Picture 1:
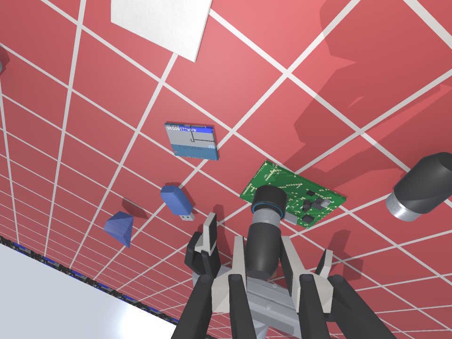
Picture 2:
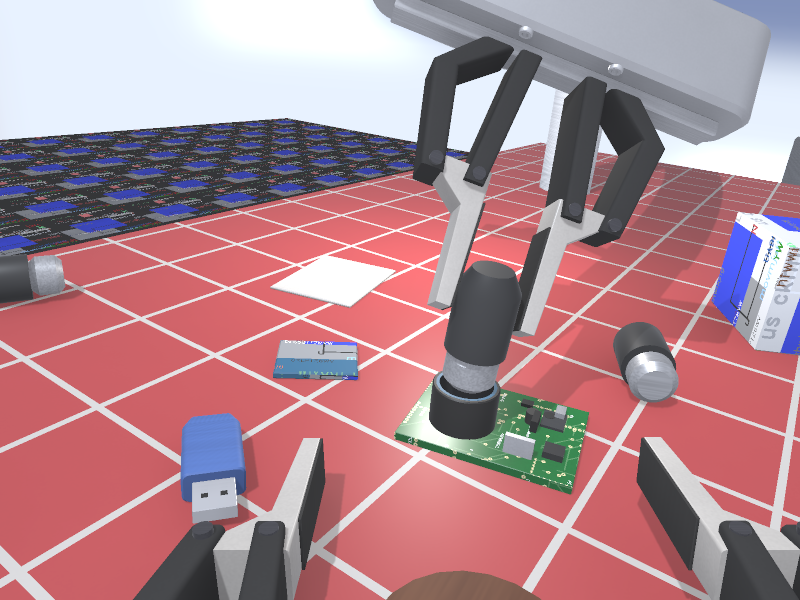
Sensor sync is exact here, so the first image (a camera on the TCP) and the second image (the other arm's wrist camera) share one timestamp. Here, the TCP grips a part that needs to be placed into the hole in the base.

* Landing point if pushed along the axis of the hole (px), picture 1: (267, 212)
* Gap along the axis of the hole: 0.07 cm
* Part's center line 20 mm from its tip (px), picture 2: (478, 333)
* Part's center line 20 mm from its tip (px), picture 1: (263, 238)

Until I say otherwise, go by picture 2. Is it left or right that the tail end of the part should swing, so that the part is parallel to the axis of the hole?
Left

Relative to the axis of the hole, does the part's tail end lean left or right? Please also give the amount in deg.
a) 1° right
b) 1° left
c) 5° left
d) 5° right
d
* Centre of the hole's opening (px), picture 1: (267, 212)
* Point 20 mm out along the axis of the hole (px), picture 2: (473, 333)
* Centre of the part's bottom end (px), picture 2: (467, 382)
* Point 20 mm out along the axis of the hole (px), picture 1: (261, 236)
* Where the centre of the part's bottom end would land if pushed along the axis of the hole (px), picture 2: (466, 384)
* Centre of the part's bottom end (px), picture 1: (267, 213)

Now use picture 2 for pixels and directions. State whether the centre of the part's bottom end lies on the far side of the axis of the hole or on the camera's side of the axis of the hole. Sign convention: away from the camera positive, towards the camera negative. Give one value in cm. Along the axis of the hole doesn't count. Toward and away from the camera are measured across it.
-0.01

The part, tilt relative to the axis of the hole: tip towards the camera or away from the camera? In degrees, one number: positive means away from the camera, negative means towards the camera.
2
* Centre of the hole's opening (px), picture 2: (466, 384)

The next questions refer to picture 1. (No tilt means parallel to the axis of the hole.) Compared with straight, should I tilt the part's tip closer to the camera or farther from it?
Farther from the camera.

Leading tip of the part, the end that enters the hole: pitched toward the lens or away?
Toward the lens

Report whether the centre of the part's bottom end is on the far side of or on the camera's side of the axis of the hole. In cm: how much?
0.02 cm to the far side

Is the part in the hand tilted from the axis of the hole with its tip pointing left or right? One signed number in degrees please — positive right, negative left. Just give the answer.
-4
